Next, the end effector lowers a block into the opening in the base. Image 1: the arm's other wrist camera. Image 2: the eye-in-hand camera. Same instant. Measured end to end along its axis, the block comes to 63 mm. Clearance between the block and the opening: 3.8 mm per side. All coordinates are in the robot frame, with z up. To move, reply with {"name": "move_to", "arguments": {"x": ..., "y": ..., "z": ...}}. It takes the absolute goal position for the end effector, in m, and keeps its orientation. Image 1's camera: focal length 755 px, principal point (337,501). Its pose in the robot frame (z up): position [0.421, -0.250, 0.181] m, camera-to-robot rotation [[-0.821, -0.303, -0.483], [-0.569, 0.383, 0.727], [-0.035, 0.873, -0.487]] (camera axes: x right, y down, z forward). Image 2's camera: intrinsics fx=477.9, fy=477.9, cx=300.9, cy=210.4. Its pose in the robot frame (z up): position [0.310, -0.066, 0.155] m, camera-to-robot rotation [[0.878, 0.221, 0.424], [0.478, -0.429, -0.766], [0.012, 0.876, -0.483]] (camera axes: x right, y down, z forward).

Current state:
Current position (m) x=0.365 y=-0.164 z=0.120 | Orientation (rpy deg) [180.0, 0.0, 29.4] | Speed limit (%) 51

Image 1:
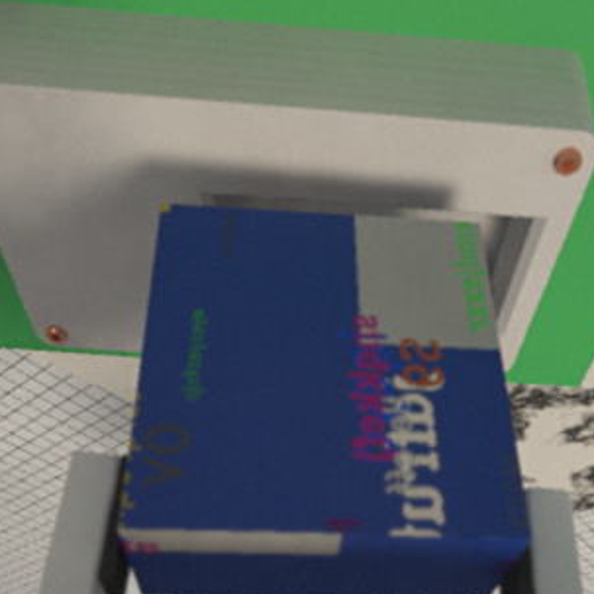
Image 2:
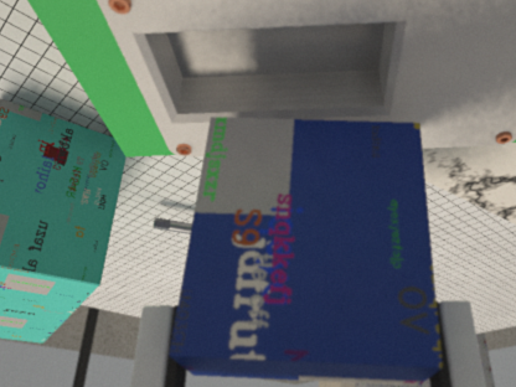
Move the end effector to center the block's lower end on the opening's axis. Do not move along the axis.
{"name": "move_to", "arguments": {"x": 0.349, "y": -0.157, "z": 0.120}}
